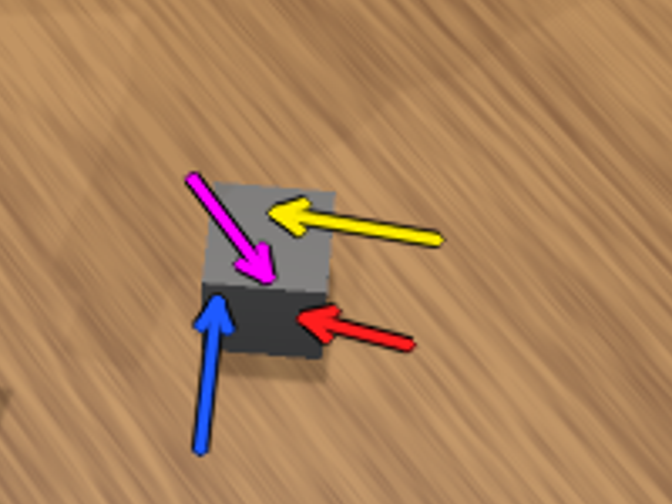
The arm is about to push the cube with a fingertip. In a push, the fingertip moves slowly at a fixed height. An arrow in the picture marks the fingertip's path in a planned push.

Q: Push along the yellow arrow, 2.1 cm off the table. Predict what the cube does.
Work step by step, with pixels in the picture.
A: The push goes from (437, 239) to (275, 212).
In the picture, it goes mostly left.
The center of mass is at (268, 271). Projected to the push's height, it's at (268, 263).
The push's line passes above the center of mass.
Pushing left, above the center of mass, turns it counterclockwise.
Answer: It slides, and turns counterclockwise by about 40° (seen from above).
